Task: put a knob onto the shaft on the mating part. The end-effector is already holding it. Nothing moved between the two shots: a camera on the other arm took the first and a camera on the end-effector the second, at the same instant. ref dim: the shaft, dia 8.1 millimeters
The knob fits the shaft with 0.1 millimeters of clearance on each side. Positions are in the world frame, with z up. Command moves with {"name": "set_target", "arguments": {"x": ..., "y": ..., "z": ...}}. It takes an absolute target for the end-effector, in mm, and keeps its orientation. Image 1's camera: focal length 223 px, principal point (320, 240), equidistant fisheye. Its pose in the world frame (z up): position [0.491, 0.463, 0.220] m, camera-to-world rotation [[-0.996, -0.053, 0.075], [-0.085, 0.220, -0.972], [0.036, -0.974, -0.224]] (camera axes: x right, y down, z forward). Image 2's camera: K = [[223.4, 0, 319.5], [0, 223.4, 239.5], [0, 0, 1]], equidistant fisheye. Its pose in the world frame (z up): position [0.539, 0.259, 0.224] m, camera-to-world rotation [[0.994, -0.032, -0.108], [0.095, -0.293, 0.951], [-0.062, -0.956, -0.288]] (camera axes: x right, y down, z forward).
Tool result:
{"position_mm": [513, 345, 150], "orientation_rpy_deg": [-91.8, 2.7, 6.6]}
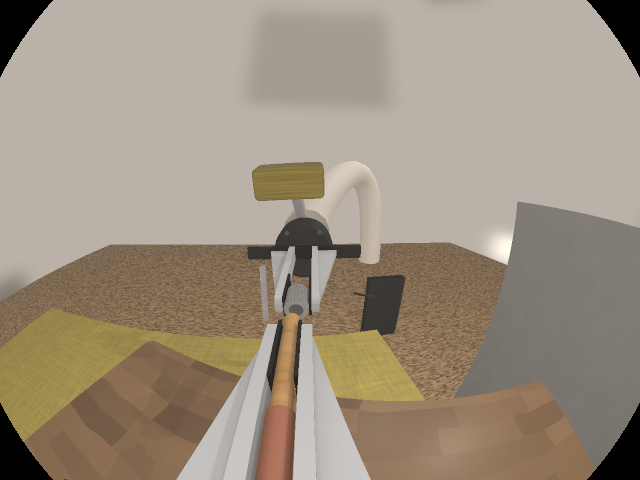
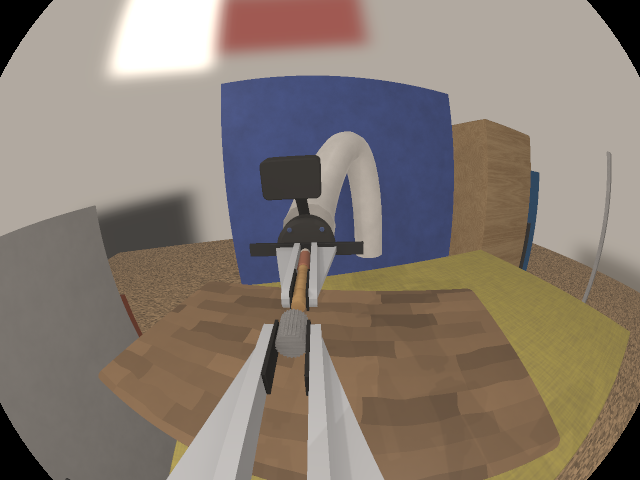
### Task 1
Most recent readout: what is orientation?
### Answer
[-91.8, 2.7, 6.6]
